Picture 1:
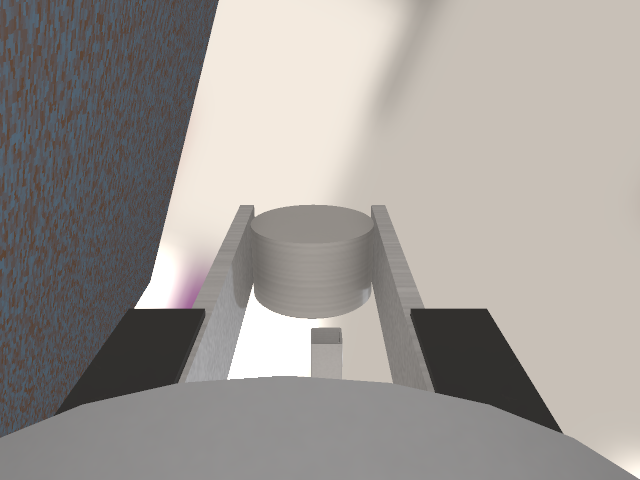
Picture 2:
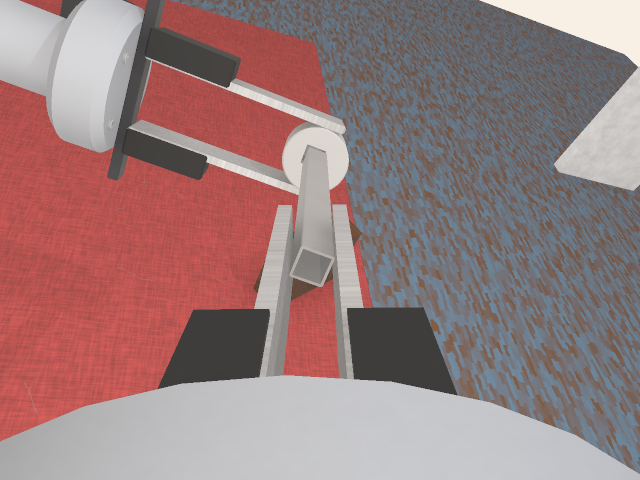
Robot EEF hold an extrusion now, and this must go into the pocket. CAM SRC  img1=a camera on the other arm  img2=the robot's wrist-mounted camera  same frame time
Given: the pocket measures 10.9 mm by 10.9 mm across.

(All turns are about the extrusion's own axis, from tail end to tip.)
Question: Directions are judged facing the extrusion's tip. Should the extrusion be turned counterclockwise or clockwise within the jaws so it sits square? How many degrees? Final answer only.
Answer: Clockwise, 22°
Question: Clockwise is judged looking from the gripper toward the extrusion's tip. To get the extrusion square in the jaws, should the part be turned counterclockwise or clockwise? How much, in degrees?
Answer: Counterclockwise, 22°
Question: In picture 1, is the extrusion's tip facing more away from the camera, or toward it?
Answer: Toward
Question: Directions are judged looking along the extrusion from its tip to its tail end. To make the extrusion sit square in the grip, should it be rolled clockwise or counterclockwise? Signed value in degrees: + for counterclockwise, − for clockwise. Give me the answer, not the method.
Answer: -22
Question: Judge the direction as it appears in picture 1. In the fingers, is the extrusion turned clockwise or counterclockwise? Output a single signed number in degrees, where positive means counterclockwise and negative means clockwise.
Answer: +22
